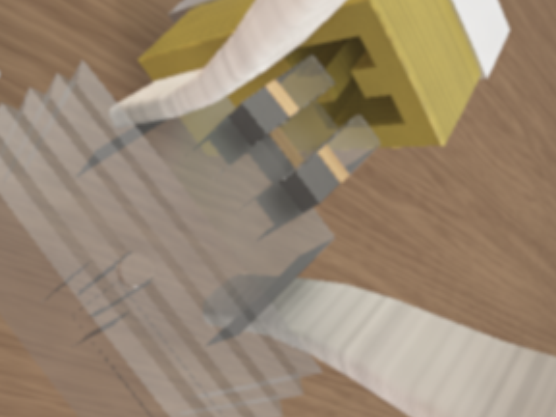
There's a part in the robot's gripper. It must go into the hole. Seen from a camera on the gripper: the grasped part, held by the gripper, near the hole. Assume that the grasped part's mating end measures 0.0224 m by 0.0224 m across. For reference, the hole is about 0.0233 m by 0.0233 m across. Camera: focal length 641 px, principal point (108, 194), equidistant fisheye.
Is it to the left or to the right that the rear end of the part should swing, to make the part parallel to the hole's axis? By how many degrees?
9° right
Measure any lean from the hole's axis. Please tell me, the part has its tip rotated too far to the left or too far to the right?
Too far to the right.
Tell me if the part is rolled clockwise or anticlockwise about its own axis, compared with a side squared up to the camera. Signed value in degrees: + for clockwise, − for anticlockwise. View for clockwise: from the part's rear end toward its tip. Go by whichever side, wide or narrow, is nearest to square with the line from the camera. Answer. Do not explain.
1
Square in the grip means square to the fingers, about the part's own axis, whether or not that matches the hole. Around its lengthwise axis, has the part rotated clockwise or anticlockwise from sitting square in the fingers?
Anticlockwise
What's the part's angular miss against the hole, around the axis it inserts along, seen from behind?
23 degrees counterclockwise
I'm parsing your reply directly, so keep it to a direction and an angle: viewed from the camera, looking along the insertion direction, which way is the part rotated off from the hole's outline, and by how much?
counterclockwise 23°
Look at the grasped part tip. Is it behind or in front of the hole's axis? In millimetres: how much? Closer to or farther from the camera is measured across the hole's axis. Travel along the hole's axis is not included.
0 mm
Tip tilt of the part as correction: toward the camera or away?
As correction, the tip should be tilted 12° toward the camera.
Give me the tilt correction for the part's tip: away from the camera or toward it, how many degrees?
Toward the camera, 12°
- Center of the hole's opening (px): (342, 86)
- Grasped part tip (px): (316, 122)
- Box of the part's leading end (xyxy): [260, 62, 378, 177]
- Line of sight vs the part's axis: 42°
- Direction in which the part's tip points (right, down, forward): [0.72, -0.49, 0.49]
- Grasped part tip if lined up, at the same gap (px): (315, 122)
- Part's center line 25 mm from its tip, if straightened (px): (253, 204)
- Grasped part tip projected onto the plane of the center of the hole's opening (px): (343, 86)
